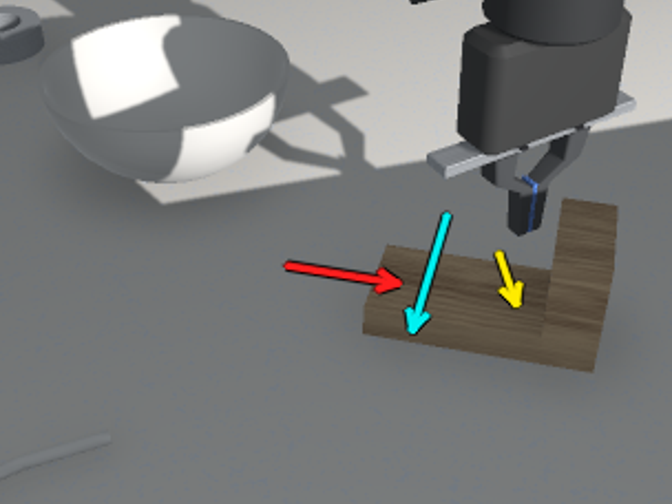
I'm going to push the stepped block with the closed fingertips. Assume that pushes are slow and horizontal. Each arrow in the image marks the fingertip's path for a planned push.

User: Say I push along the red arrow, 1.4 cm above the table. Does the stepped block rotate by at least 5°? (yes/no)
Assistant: no
